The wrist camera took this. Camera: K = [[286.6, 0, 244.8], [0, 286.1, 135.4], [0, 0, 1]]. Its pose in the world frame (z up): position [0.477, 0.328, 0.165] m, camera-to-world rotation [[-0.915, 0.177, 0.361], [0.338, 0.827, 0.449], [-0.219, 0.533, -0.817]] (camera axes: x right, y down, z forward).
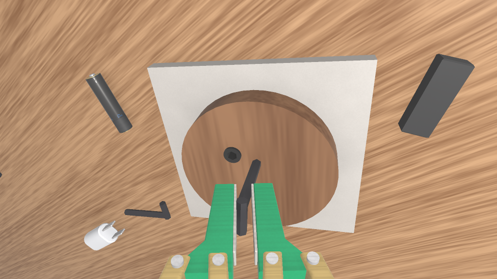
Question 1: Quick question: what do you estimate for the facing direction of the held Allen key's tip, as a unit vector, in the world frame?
[0.09, 0.17, -0.98]
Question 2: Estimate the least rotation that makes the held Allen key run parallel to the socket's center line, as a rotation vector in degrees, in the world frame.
[-10, 5, 0]
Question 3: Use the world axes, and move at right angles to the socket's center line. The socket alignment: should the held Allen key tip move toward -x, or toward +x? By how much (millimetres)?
+x, 14.9 mm
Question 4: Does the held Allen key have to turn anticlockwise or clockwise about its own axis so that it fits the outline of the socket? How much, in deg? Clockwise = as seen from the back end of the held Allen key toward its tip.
Hard to tell from this view: probably between 21 degrees clockwise and 12 degrees anticlockwise. I'd look again from closer, or from another side.
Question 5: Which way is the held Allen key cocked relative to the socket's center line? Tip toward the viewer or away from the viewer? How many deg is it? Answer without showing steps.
away, 11 degrees
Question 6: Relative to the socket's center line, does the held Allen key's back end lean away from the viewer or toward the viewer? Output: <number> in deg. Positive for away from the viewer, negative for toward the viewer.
-11
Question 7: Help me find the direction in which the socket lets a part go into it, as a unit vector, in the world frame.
[0.00, 0.00, -1.00]
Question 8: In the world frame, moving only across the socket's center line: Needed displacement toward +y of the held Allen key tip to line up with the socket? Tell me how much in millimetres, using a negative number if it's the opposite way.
-6.7
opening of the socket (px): (232, 155)
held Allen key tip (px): (256, 163)
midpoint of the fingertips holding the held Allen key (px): (243, 190)
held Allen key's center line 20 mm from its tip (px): (251, 179)
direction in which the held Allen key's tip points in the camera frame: [0.19, -0.37, 0.91]
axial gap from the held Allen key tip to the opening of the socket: 2.3 mm
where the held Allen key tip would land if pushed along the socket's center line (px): (257, 160)
